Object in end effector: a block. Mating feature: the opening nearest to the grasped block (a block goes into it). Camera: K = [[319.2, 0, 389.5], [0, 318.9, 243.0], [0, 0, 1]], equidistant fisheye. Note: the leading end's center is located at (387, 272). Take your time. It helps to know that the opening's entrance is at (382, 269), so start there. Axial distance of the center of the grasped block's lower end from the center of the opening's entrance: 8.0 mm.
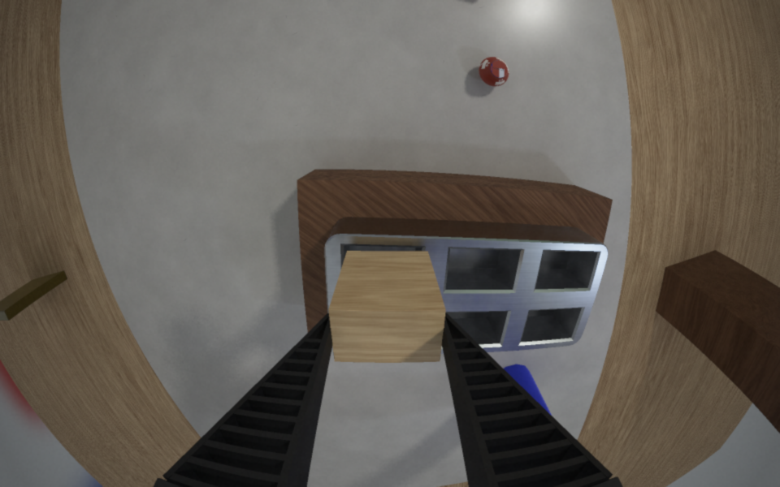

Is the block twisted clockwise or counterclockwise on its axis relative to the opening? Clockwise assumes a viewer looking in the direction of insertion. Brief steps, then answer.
Across its leading end, its midline runs from (348, 272) to (426, 272)
Matched to the opening, that would run from (348, 271) to (426, 273)
So it's rolled about 2° counterclockwise
=> counterclockwise

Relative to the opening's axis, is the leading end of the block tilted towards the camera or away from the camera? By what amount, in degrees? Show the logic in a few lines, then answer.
Leading end at (387, 272)
50 mm back along its center line: (387, 313)
If it were straight, that would be at (388, 313)
The difference has a component of 0.2 px away from the camera
At about 1.61 px/mm, that's 0.2 / 1.61 = 0.1 mm
Its tail end leans asin(0.1 / 50) = 0° that way
=> 0 deg

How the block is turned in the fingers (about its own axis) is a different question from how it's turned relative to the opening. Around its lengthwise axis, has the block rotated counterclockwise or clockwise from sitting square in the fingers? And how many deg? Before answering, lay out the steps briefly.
Across its leading end, its midline runs from (348, 272) to (426, 272)
Square in the fingers, that would run from (348, 272) to (426, 272)
So it's rolled about 0°
=> 0 deg

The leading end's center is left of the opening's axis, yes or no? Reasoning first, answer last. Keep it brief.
Leading end at (387, 272), opening at (382, 269)
Gap along the axis ≈ 8.0 mm
Pushed straight in, it lands at (387, 267)
Its miss has a component of 5.0 px right
Scale that way ≈ 1.47 px/mm
Offset = 5.0 / 1.47 = 3.4 mm
=> no
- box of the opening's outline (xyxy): [343, 246, 422, 290]
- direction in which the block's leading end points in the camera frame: [-0.01, -0.35, 0.94]
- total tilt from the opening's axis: 1 deg
